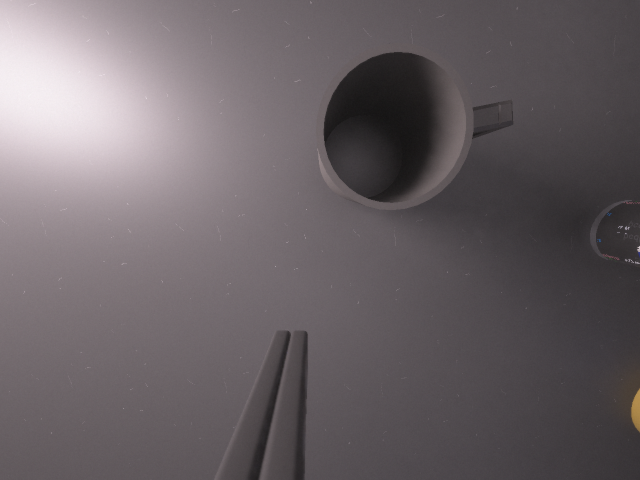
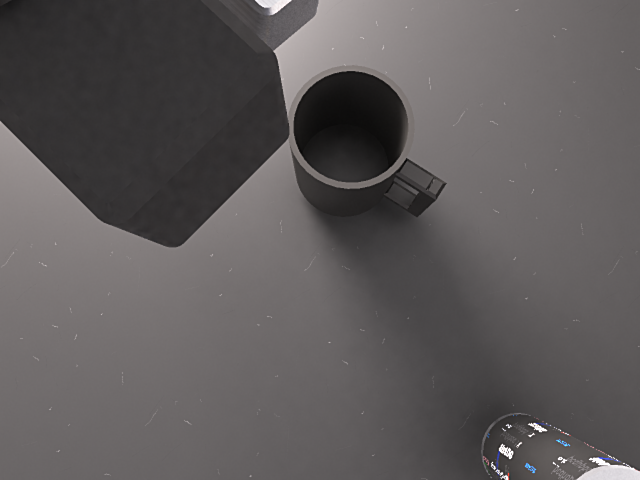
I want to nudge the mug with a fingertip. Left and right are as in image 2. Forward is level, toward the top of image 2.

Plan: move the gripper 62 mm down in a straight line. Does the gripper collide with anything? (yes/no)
no
